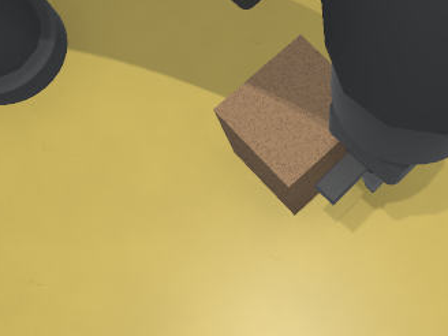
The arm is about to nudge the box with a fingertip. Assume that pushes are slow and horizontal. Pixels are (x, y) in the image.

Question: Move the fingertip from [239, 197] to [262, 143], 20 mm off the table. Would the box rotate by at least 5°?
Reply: Yes.
